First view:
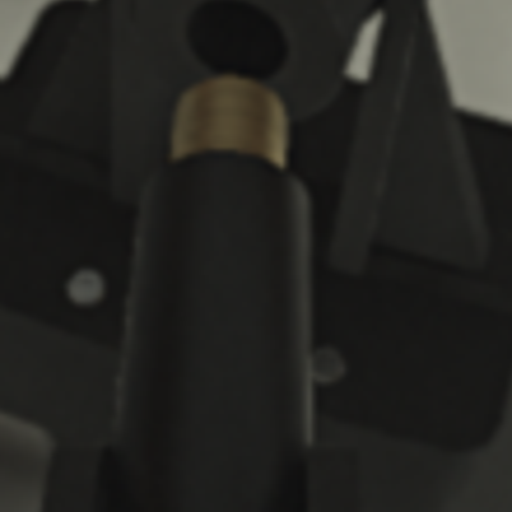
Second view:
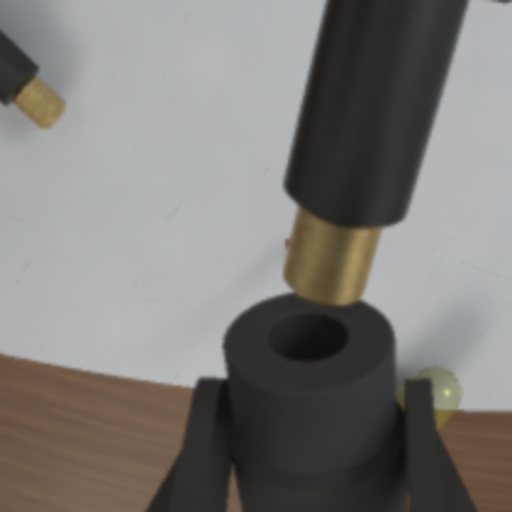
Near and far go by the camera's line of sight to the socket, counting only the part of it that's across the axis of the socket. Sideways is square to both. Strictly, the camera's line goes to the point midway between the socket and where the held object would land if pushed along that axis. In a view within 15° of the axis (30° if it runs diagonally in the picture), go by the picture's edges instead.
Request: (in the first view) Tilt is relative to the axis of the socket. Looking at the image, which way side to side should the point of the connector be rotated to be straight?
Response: Right
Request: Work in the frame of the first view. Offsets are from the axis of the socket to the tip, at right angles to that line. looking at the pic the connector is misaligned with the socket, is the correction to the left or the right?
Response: to the left
